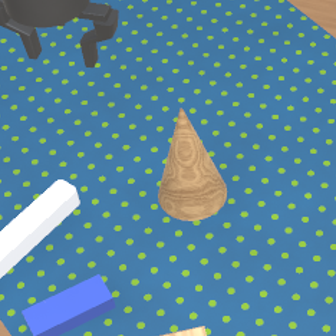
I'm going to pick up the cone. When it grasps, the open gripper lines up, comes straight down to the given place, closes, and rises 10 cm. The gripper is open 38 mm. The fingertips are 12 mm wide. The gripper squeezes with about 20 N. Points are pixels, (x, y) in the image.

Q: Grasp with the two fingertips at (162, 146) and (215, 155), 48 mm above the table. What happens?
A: It's held firmly, and lifts cleanly.
